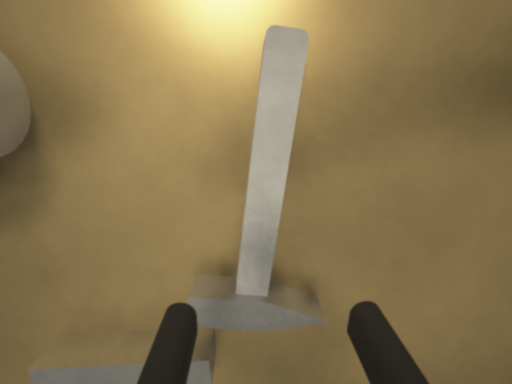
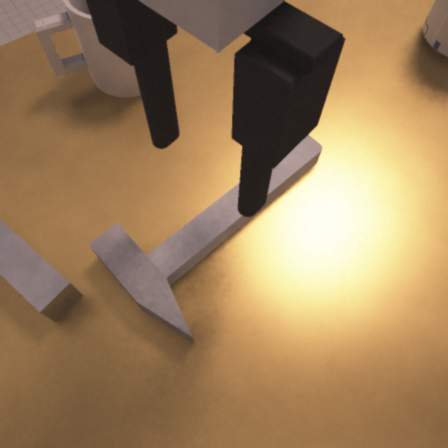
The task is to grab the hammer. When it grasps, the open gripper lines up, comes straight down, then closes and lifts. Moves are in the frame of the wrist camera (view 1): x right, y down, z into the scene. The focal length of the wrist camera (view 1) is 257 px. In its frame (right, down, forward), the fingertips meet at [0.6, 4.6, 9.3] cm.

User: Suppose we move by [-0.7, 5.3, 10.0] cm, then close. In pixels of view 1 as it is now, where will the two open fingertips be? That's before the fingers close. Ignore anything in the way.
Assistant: [218, 323] and [290, 323]

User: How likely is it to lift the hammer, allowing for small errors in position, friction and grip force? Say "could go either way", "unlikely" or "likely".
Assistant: unlikely
